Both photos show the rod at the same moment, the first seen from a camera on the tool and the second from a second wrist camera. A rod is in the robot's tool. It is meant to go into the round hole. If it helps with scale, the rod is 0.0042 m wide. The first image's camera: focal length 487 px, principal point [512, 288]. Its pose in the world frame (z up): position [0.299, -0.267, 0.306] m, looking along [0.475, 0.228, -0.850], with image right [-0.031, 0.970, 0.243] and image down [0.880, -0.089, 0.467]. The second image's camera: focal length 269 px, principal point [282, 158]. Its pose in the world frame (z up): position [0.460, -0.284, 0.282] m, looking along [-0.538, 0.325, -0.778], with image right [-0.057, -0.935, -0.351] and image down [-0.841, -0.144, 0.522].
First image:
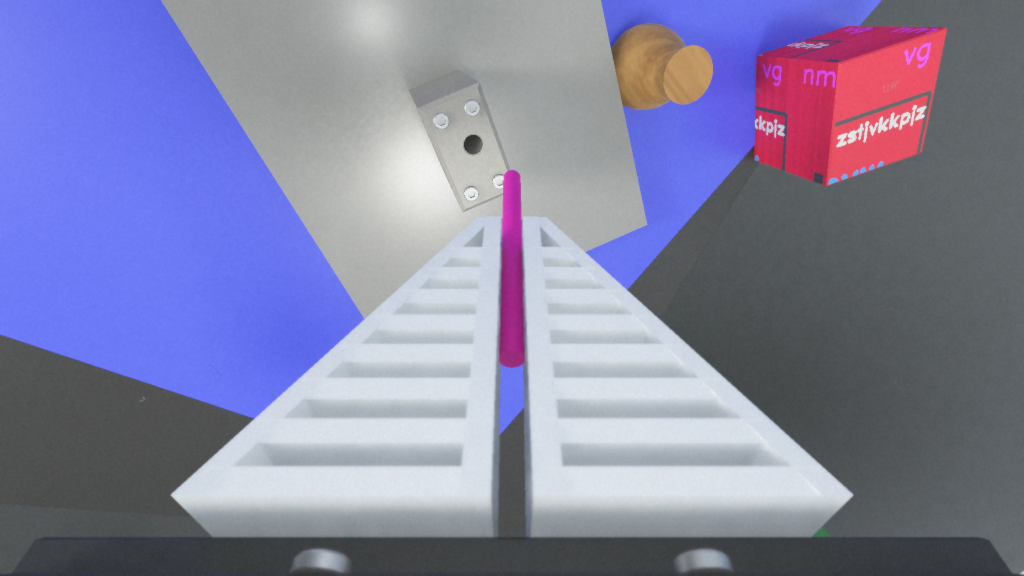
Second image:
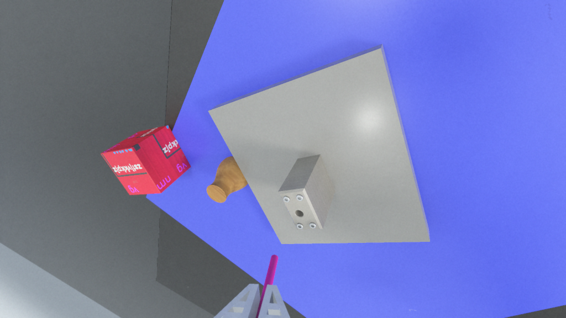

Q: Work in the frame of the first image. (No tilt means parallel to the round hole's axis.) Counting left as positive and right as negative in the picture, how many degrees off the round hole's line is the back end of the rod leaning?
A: 14°
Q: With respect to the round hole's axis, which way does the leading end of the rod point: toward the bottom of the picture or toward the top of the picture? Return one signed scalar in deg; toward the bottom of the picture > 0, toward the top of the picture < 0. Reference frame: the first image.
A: -13
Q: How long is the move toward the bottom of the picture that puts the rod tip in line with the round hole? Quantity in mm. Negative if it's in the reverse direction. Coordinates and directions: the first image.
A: 0
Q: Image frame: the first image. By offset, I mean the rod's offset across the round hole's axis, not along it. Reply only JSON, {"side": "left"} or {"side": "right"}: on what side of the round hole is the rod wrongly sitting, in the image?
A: {"side": "right"}
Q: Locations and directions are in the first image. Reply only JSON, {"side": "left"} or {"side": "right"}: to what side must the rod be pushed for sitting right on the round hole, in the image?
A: {"side": "left"}
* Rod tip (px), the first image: [511, 177]
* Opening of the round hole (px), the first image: [473, 144]
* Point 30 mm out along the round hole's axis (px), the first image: [494, 170]
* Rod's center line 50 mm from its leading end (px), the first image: [511, 328]
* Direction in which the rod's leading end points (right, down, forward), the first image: [0.00, -0.66, 0.75]
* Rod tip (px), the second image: [274, 257]
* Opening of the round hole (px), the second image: [299, 213]
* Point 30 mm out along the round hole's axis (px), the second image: [283, 248]
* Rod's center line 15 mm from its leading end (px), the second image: [270, 277]
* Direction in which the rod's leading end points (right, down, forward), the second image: [0.13, -0.34, 0.93]
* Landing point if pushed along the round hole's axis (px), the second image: [295, 213]
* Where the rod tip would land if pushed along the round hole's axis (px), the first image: [482, 144]
